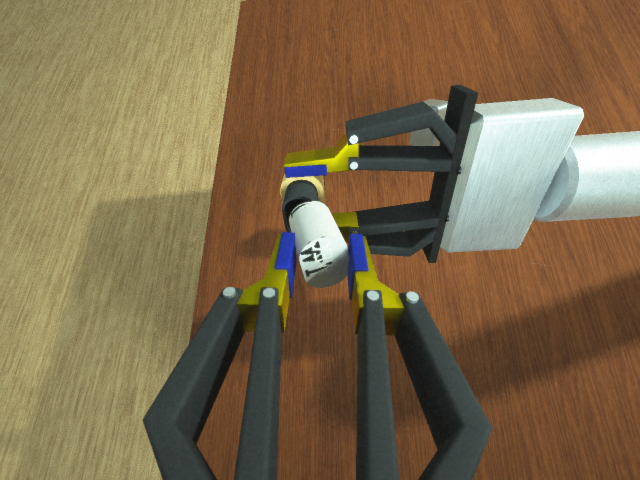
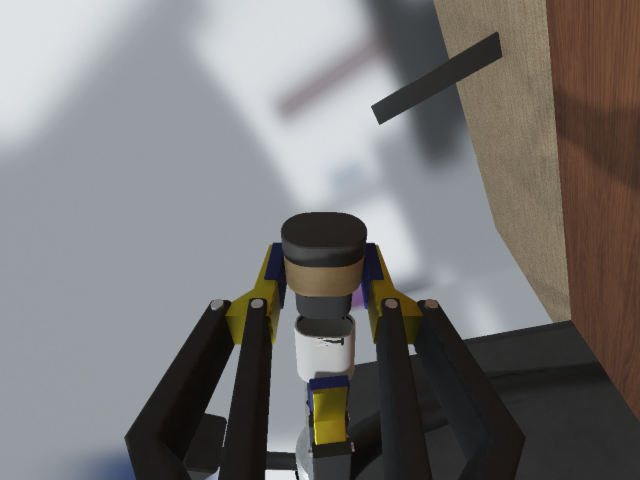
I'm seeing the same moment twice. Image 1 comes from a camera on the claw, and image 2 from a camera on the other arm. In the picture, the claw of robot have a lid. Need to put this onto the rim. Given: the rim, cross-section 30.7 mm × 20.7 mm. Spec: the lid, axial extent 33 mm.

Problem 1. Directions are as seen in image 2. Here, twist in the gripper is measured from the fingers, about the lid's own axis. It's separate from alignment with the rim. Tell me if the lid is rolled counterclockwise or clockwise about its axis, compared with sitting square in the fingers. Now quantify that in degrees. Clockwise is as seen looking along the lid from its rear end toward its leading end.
Counterclockwise, 10°
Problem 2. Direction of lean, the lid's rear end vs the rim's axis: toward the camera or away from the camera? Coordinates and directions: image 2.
Toward
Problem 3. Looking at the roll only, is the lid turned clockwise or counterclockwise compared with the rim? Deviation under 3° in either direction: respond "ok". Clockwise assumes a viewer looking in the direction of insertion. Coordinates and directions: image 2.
Counterclockwise
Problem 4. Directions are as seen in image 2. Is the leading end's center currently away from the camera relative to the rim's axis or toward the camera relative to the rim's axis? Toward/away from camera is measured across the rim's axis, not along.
Toward
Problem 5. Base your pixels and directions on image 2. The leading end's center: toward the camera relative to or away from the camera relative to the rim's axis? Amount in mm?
Toward, 7 mm
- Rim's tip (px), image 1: [300, 218]
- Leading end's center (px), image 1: [311, 226]
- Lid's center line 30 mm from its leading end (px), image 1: [324, 260]
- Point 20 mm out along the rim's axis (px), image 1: [297, 239]
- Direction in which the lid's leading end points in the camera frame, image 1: [-0.24, -0.61, 0.76]
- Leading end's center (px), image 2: [324, 322]
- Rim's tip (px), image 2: [323, 303]
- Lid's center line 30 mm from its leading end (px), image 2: [325, 363]
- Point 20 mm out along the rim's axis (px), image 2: [323, 325]
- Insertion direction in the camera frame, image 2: [0.00, -0.80, -0.60]
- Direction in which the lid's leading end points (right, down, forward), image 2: [-0.02, -0.93, -0.37]
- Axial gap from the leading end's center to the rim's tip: 8 mm
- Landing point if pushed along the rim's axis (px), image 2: [325, 313]
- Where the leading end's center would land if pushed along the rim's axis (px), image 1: [312, 218]
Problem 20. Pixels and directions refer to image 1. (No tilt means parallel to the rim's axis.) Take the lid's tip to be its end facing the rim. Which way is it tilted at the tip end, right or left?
left
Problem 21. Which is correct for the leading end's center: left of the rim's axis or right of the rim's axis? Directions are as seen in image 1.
Right
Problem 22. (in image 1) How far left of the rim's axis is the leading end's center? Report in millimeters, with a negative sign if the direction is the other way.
-7
